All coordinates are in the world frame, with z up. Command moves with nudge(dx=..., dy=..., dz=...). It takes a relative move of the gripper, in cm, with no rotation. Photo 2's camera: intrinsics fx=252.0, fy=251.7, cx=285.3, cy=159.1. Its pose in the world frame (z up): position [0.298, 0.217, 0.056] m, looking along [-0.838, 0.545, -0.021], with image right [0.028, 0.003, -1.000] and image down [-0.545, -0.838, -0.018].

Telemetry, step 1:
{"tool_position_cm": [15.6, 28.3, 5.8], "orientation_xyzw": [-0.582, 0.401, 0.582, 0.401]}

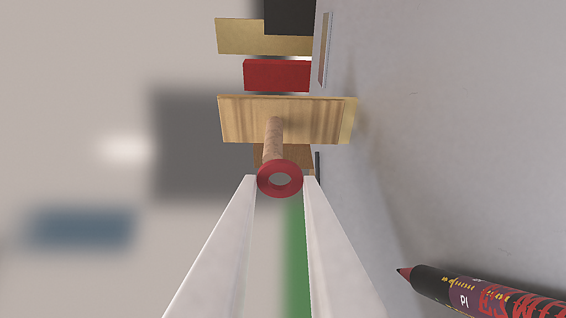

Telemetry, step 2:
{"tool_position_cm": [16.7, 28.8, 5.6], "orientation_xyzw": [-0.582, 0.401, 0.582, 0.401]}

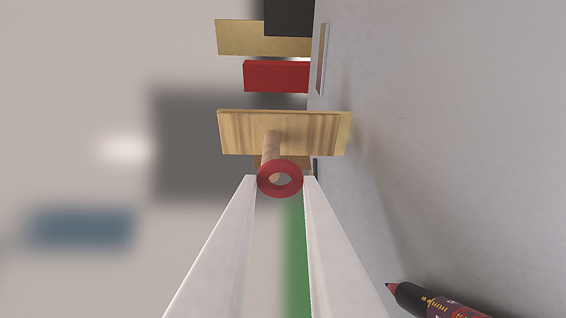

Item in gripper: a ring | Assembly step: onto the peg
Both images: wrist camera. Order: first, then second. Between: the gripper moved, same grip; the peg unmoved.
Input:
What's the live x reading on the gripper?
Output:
16.7 cm
